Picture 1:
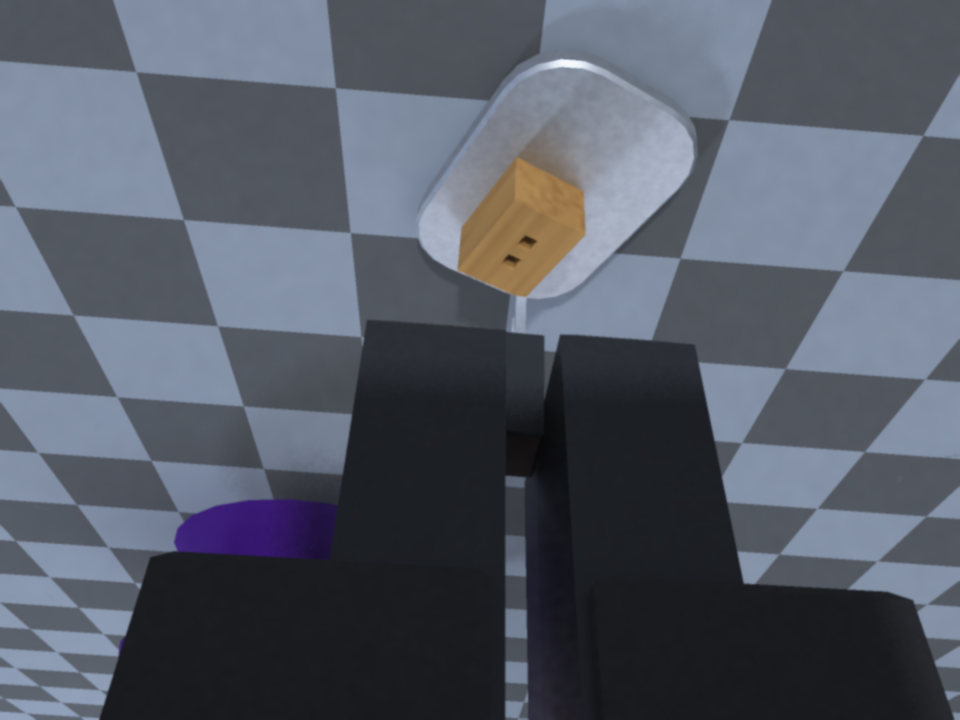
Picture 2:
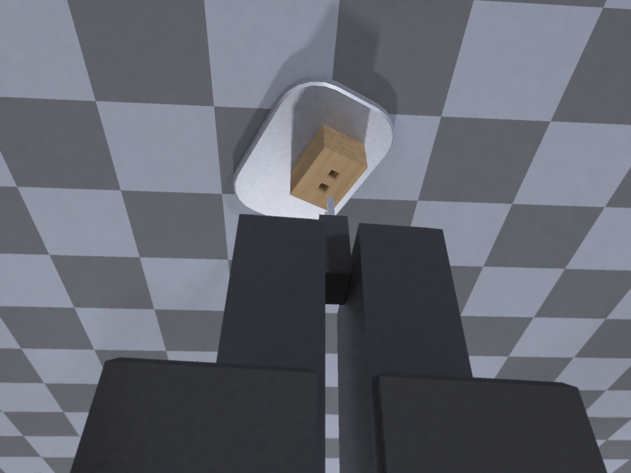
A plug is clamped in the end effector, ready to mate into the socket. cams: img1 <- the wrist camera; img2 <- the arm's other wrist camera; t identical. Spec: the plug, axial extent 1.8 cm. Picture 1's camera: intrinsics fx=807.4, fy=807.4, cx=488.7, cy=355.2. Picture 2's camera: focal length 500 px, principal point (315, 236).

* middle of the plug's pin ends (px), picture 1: (518, 310)
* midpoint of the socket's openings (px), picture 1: (519, 253)
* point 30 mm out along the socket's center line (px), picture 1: (511, 490)
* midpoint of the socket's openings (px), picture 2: (328, 181)
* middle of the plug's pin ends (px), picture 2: (328, 206)
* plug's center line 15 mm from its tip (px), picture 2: (332, 272)
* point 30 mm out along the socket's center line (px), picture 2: (335, 315)
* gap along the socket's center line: 7.8 mm
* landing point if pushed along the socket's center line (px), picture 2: (327, 177)
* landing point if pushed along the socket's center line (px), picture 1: (520, 258)

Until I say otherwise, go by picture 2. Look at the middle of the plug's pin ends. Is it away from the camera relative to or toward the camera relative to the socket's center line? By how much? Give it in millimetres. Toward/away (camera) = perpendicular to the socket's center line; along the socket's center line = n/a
toward, 0.9 mm

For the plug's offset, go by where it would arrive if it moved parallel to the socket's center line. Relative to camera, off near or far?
Near

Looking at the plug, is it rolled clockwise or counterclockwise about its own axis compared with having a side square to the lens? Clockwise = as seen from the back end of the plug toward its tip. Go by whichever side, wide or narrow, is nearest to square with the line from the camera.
clockwise

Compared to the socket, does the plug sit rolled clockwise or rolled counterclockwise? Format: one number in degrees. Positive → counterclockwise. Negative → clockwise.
25

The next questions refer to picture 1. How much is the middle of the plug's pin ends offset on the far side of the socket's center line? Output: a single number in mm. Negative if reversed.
0.9
